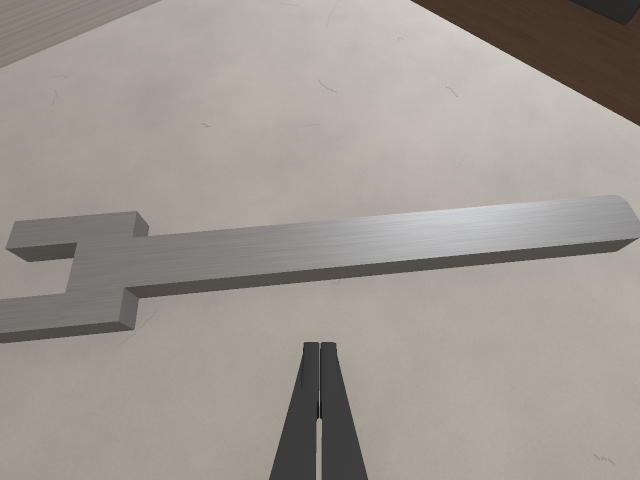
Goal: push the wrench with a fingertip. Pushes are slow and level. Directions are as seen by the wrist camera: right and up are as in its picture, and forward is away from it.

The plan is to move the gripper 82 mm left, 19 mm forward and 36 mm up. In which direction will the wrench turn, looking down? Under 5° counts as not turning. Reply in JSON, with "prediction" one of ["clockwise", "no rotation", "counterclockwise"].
{"prediction": "clockwise"}
